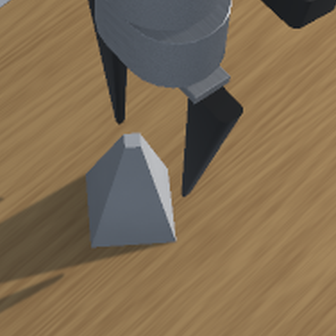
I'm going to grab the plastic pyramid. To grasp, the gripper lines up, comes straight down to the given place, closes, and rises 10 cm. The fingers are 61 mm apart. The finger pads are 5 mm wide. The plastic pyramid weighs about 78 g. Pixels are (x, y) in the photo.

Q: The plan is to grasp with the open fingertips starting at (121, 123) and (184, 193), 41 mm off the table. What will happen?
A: It slips out as the fingers close.
